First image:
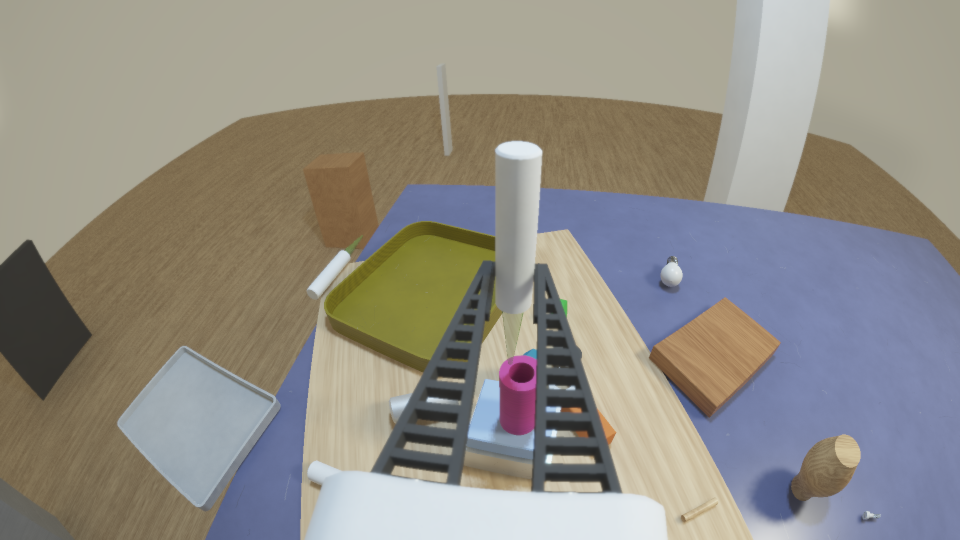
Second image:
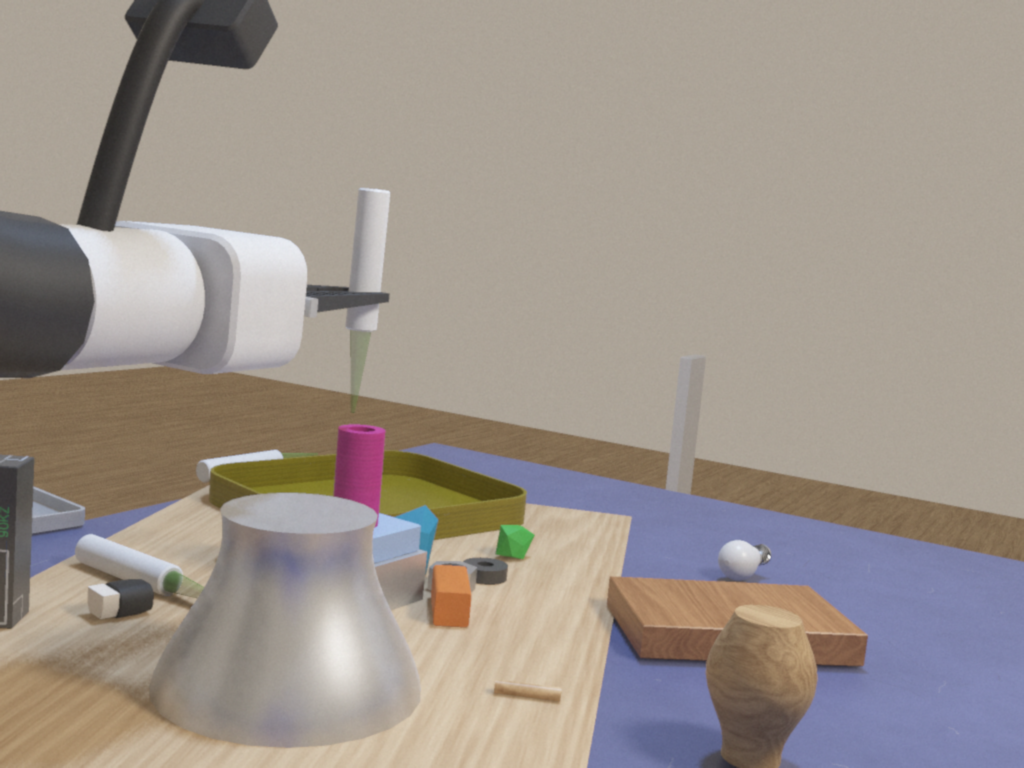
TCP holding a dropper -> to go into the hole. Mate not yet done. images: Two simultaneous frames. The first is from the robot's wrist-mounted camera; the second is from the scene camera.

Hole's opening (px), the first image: (521, 372)
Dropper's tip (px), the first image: (510, 363)
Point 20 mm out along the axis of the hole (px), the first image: (522, 350)
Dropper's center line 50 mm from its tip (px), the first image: (513, 297)
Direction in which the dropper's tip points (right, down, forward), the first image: [0.03, 0.79, 0.62]
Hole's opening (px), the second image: (361, 429)
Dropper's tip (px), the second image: (352, 412)
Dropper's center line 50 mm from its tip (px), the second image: (361, 323)
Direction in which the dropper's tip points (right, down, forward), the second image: [-0.11, 0.98, 0.14]
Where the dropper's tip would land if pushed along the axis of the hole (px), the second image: (351, 427)
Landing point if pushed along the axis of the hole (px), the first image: (509, 372)

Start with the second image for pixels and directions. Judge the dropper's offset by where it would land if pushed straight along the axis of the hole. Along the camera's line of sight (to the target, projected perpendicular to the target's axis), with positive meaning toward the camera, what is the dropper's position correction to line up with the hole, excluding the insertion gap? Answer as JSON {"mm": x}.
{"mm": 3.6}

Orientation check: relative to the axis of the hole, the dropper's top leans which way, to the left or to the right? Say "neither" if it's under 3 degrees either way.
neither

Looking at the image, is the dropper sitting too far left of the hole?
Yes

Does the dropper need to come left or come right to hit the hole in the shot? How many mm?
Right, 5.7 mm
